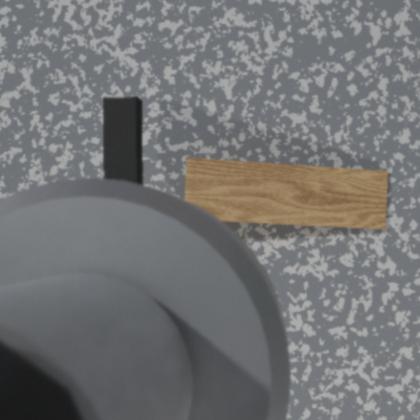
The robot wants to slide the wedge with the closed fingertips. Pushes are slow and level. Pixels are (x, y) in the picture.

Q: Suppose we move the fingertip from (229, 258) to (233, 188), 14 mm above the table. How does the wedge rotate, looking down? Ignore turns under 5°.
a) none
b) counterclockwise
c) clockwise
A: c
